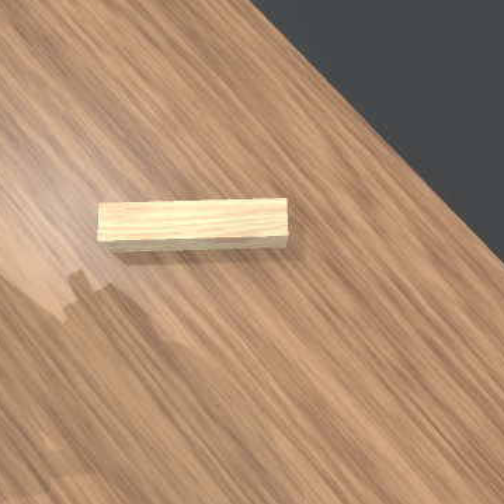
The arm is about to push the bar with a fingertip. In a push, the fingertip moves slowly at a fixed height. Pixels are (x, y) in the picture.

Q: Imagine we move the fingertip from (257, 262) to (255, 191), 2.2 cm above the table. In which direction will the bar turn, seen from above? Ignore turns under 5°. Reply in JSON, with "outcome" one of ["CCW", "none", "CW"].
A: {"outcome": "CCW"}
